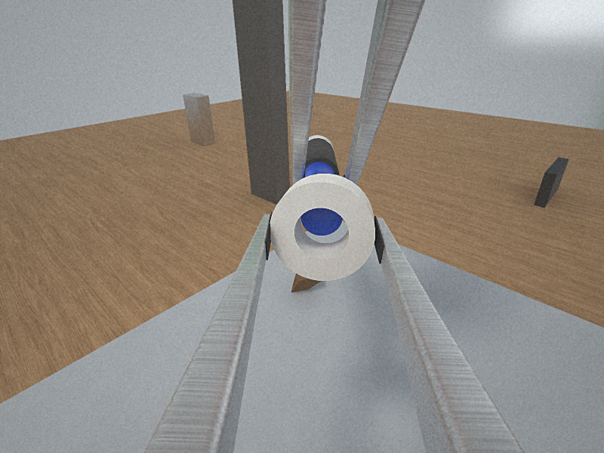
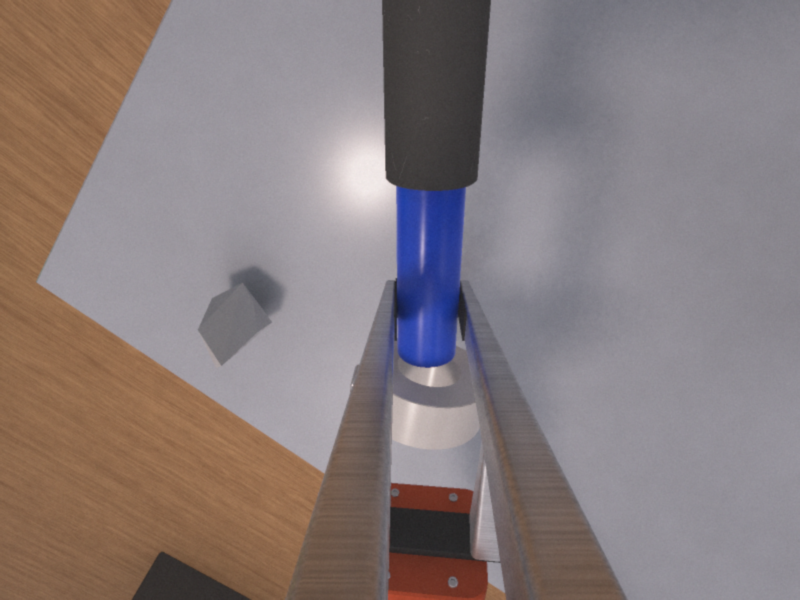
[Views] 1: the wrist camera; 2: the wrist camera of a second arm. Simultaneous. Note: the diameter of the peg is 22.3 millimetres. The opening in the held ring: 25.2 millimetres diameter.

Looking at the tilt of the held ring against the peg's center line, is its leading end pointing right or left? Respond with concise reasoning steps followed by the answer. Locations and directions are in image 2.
Leading end at [429, 367]
10 mm back along its center line: [425, 388]
If it were straight, that would be at [428, 387]
The difference has a component of 3.6 px left
At about 2.51 px/mm, that's 3.6 / 2.51 = 1.4 mm
Its rear end leans asin(1.4 / 10) = 8° that way, so its leading end points right
Answer: right
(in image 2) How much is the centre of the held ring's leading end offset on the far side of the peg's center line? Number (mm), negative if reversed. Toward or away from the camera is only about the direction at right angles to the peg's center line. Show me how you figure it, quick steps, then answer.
Image 2: leading end at [429, 367], peg at [426, 349]
Image 1: leading end at [325, 220], peg at [321, 217]
Let g be the gap along the axis, d the offset away from image 2's camera, and s the offset to the right in image 2
s ≈ 1.3 mm
In image 2 it looks 6.8 mm out along the axis: 0.82 g - 0.58 d = 6.8
In image 1 it looks 1.8 mm out along the axis: 0.43 g + 0.89 d + 0.13 s = 1.8
Solving: g = 7.1 mm, d = -1.6 mm
Answer: -1.6
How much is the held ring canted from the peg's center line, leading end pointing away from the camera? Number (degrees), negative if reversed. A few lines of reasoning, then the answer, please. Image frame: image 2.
Leading end at [429, 367]
10 mm back along its center line: [425, 388]
If it were straight, that would be at [428, 387]
The difference has a component of 1.6 px toward the camera
At about 1.65 px/mm, that's 1.6 / 1.65 = 1.0 mm
Its rear end leans asin(1.0 / 10) = 6° that way, so its leading end points away from the camera
Answer: 6
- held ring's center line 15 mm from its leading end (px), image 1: [322, 231]
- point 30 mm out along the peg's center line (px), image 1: [323, 245]
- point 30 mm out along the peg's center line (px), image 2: [424, 409]
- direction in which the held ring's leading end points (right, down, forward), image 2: [0.15, -0.91, -0.38]
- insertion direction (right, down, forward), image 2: [0.00, -0.88, -0.47]
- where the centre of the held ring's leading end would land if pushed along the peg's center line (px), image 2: [429, 352]
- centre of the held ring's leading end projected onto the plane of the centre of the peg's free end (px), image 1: [324, 214]
